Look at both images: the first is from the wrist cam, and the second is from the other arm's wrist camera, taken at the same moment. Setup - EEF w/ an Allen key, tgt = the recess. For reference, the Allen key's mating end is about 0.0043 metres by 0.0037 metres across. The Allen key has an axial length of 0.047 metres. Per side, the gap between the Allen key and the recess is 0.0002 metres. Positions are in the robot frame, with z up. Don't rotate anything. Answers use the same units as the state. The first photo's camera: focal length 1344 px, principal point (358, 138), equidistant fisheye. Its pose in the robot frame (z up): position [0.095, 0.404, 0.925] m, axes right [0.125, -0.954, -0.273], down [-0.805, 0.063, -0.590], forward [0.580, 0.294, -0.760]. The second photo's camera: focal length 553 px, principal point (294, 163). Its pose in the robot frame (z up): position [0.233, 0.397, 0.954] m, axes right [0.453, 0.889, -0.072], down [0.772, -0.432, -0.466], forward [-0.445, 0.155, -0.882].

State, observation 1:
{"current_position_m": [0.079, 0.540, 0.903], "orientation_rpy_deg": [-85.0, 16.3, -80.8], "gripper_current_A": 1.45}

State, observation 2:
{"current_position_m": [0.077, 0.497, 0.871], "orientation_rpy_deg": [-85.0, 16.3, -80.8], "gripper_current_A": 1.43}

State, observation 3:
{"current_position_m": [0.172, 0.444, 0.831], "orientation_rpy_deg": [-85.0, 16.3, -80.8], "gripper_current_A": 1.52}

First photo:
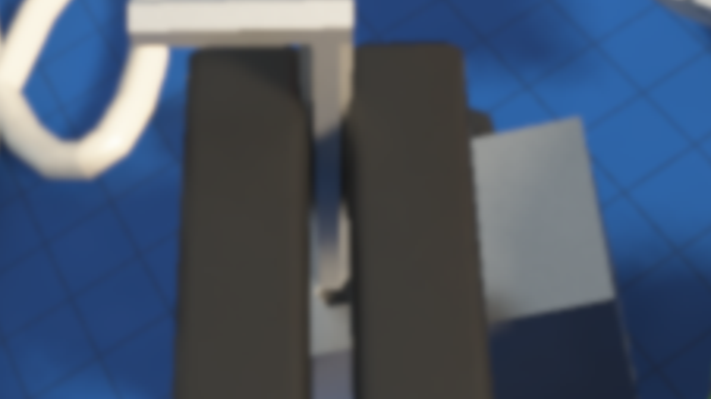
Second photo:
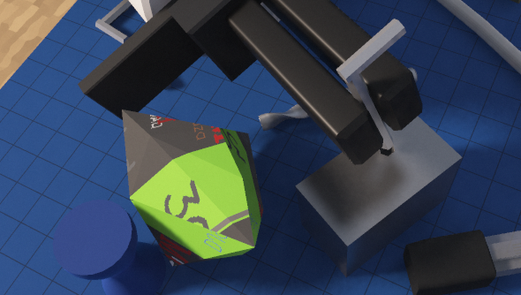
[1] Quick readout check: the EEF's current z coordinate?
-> 0.831 m
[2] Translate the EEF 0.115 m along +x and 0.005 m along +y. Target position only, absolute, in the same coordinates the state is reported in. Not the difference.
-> [0.287, 0.449, 0.831]
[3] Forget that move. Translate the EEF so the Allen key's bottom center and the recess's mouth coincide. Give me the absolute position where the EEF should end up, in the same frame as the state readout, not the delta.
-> [0.172, 0.444, 0.828]
